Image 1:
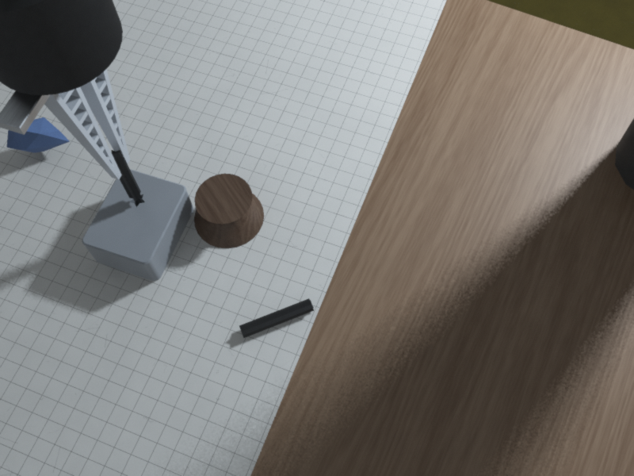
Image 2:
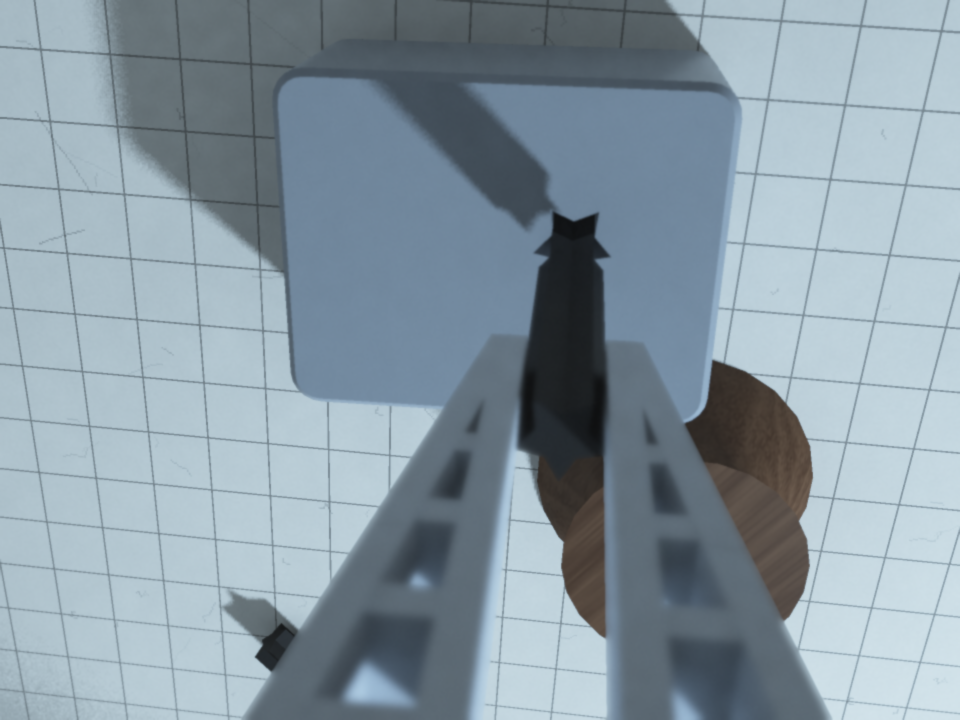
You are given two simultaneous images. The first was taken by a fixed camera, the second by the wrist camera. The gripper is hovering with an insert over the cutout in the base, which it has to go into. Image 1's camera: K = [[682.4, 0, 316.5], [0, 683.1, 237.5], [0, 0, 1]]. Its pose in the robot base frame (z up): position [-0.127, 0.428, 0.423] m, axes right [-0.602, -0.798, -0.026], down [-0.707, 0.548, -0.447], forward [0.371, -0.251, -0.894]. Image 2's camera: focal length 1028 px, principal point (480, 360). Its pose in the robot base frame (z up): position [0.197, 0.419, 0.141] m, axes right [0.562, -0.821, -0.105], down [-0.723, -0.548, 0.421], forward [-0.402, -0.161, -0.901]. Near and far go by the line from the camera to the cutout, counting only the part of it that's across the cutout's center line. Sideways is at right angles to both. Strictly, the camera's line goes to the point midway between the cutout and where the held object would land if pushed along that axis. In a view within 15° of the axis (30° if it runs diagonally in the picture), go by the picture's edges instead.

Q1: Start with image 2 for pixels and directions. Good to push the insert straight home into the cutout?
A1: Yes. It's lined up and straight, so guide it straight in.
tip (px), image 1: (136, 196)
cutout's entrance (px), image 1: (137, 199)
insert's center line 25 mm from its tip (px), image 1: (126, 177)
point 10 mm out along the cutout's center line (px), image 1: (134, 193)
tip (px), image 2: (571, 258)
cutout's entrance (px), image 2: (572, 243)
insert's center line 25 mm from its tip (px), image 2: (567, 326)
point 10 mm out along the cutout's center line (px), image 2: (571, 265)
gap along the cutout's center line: 5.8 mm
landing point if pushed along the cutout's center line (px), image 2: (572, 245)
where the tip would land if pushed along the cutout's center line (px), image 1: (138, 200)
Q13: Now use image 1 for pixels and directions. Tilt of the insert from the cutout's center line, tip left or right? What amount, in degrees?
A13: 0 degrees
